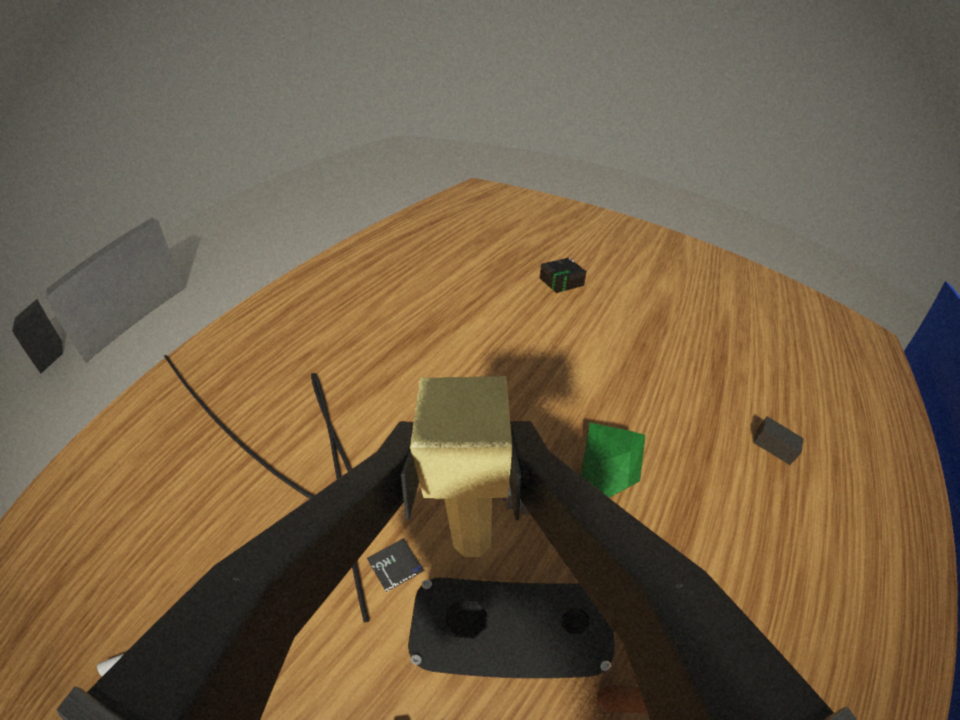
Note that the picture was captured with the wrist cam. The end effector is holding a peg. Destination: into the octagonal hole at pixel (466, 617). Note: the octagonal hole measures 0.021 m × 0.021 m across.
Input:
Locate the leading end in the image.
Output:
[472, 540]

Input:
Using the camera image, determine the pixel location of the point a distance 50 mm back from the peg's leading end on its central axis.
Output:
[468, 492]

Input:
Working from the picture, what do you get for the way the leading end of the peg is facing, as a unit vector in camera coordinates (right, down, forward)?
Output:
[0.02, 0.75, 0.66]

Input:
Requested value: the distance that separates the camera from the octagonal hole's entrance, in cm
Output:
21.8 cm

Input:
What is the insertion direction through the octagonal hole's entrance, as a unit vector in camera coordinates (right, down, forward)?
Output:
[0.00, 0.72, 0.69]

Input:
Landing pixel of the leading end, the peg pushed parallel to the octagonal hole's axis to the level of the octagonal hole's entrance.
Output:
[473, 556]

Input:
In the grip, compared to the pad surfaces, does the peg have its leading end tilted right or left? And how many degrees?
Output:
Right, 1°

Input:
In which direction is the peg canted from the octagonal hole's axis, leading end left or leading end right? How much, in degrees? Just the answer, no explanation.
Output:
Right, 1°

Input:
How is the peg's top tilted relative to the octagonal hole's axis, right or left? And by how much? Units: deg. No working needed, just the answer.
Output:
Left, 1°

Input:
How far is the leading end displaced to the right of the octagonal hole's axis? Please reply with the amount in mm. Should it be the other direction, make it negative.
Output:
3.2

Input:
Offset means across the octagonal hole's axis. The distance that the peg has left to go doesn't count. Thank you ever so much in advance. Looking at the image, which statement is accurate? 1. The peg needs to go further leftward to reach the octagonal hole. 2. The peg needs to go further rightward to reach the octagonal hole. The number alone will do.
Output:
1

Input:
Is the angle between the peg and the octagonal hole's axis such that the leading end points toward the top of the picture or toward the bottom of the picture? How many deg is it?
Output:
Down, 3°

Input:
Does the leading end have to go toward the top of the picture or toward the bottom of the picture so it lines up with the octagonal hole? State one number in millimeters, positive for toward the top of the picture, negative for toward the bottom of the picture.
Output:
-36.0

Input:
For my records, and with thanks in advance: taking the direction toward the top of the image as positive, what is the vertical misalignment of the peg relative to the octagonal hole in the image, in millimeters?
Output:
+36.0 mm

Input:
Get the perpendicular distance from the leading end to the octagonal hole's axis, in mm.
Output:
36.1 mm
